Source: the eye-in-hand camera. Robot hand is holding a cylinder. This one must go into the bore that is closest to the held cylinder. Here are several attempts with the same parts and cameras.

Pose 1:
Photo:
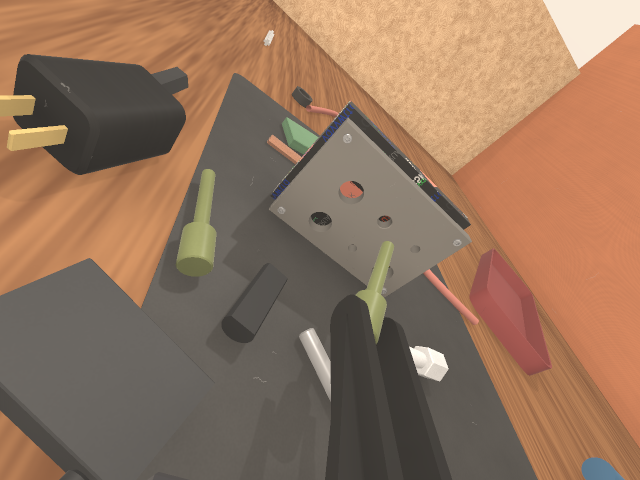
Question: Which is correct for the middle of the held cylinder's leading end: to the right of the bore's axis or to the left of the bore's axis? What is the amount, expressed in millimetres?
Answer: 0.6 mm right
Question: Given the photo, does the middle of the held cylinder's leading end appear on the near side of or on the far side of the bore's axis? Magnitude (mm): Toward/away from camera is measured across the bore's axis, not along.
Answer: 2.5 mm to the far side
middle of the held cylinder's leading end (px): (387, 246)
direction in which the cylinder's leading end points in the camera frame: [0.35, -0.54, 0.77]
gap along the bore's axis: 19.0 mm

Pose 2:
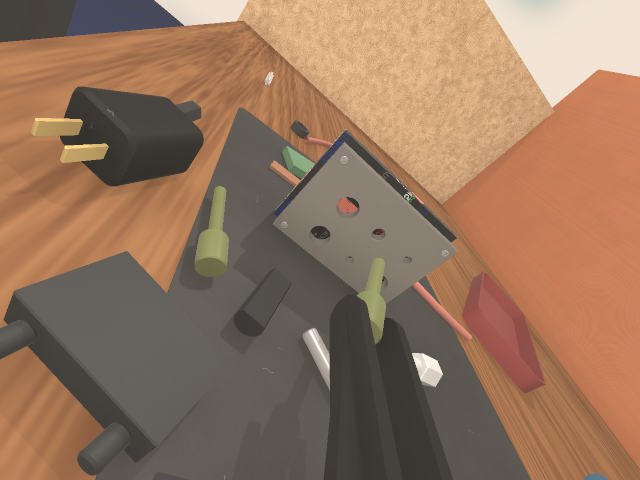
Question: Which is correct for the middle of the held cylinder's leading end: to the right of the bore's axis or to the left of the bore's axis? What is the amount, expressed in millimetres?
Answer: 1.5 mm left
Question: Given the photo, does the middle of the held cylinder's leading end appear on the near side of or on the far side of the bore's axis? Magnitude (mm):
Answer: 1.2 mm to the far side
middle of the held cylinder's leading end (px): (378, 263)
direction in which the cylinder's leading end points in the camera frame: [0.27, -0.35, 0.90]
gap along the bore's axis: 28.9 mm

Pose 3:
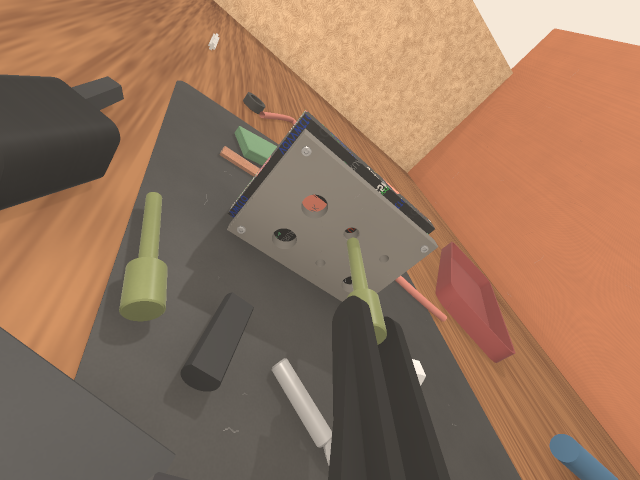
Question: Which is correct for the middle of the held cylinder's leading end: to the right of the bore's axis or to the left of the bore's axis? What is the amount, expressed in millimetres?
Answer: 0.0 mm
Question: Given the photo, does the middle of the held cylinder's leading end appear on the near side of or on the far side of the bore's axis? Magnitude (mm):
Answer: 0.0 mm
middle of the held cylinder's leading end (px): (352, 242)
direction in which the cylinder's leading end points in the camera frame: [0.00, -0.56, 0.83]
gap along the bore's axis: 7.7 mm
